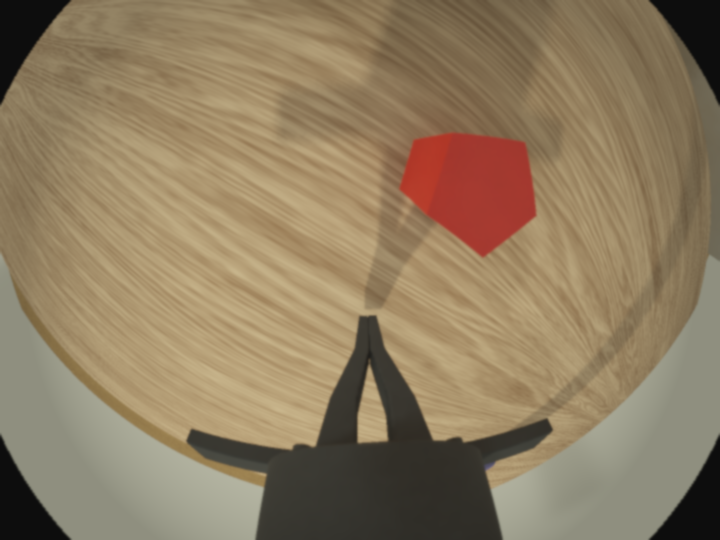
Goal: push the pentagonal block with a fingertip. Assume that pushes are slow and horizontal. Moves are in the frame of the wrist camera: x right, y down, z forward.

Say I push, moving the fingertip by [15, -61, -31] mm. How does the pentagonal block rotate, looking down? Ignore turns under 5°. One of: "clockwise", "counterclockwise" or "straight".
clockwise

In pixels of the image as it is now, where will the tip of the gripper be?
[410, 177]

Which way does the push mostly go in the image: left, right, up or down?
up

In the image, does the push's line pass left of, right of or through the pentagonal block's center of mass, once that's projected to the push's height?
Left of it
